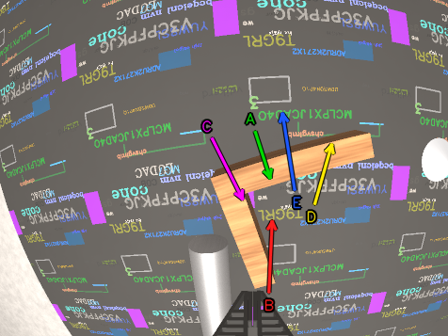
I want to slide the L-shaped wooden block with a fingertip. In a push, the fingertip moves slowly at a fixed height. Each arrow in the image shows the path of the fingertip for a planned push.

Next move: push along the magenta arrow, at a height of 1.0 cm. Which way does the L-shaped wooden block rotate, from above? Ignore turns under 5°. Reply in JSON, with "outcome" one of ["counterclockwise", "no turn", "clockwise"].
{"outcome": "counterclockwise"}
